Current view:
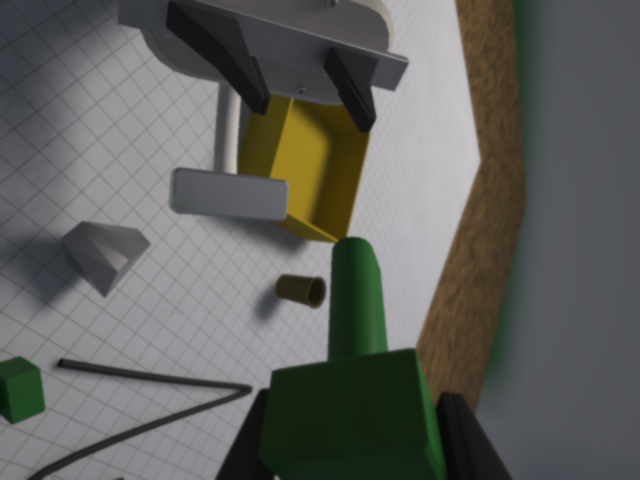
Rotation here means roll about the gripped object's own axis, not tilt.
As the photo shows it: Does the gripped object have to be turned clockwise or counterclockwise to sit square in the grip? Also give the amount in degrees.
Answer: 19.4° clockwise
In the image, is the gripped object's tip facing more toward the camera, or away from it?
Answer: away
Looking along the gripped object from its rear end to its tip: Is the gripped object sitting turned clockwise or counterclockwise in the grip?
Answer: counterclockwise
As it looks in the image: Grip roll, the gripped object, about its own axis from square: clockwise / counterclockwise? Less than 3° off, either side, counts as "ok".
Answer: counterclockwise
